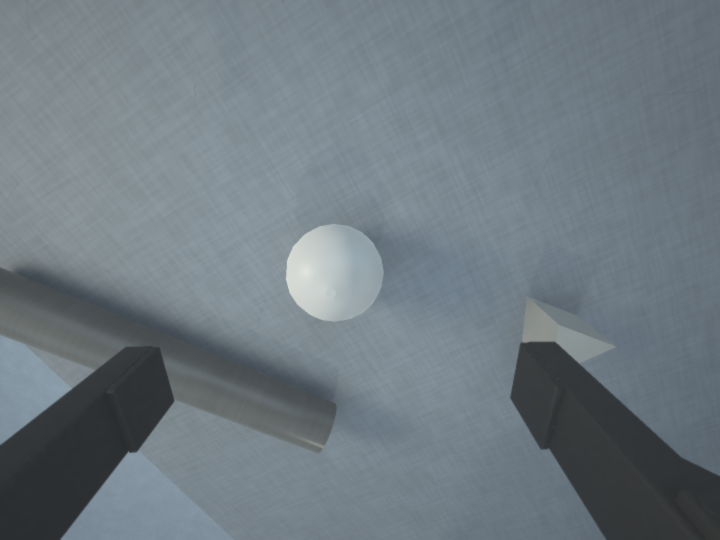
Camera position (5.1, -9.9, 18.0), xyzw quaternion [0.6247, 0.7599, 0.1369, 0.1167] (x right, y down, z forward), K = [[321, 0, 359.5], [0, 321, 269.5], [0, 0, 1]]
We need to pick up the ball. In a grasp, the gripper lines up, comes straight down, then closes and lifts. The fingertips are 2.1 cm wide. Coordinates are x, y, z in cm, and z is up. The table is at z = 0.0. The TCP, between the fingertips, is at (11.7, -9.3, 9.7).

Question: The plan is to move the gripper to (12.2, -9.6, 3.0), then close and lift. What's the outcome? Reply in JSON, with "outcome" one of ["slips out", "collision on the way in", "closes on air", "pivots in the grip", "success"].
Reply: {"outcome": "success"}

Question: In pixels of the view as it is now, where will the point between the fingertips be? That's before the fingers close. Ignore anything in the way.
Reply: (340, 294)

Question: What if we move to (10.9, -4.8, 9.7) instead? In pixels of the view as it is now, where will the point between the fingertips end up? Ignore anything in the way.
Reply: (486, 374)

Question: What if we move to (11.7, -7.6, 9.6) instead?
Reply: (393, 379)

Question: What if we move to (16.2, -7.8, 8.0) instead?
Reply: (360, 438)

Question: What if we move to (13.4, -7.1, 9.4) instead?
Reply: (395, 415)

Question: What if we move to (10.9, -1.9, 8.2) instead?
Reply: (548, 360)

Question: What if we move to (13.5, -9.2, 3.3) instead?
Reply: (344, 320)

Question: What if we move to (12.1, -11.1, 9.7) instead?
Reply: (283, 373)

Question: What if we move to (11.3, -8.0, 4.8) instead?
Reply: (377, 299)
